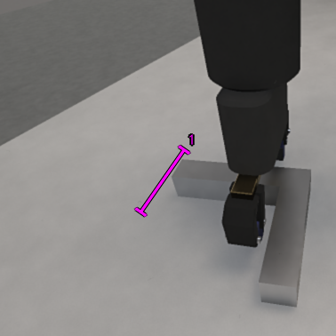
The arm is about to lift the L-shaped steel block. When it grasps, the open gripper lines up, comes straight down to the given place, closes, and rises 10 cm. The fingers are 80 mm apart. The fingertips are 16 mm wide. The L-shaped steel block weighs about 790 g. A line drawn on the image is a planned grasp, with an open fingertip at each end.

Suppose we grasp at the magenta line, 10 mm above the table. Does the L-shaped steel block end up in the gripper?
No.
